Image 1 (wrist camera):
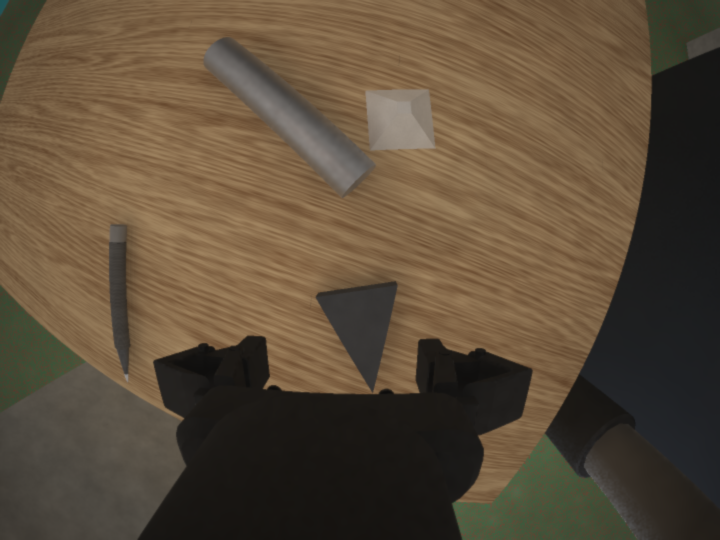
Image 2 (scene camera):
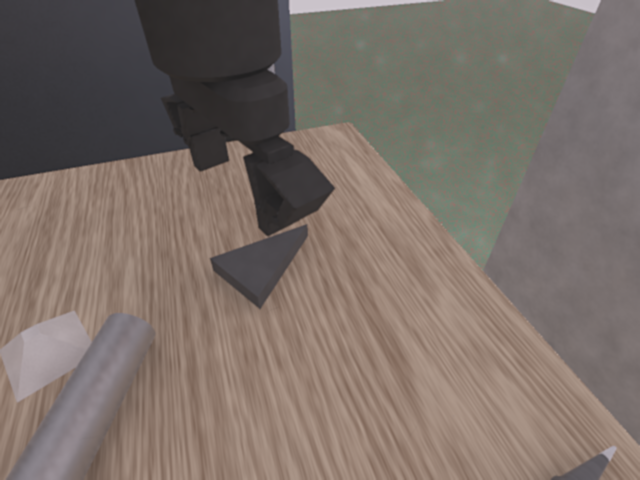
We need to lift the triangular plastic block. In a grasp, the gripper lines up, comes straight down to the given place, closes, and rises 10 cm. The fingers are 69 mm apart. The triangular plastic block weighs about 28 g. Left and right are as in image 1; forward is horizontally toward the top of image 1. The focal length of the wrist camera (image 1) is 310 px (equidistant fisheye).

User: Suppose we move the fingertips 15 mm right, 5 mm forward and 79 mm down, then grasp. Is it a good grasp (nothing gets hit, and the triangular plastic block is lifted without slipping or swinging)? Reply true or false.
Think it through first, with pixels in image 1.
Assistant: Open fingertips: [321, 305] and [420, 305]
Their height above the table: 6 mm
Way in: a finger hits the triangular plastic block at [319, 304].
Answer: false
